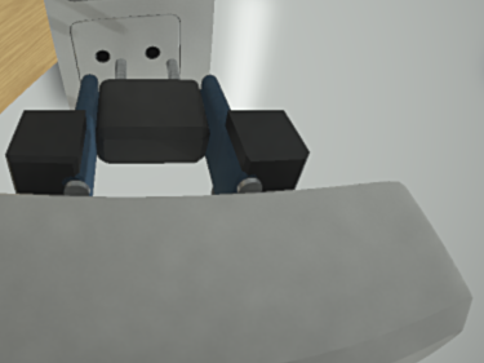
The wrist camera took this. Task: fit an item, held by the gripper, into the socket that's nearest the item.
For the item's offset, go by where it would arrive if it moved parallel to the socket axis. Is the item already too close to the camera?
No
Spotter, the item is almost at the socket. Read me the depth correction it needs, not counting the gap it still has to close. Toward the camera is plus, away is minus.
+2 mm
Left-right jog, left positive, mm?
7 mm
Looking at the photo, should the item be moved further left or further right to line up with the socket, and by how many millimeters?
Further left, 7 mm
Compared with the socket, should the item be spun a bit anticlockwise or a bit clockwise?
anticlockwise
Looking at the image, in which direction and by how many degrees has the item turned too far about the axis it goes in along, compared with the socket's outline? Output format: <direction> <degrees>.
clockwise 5
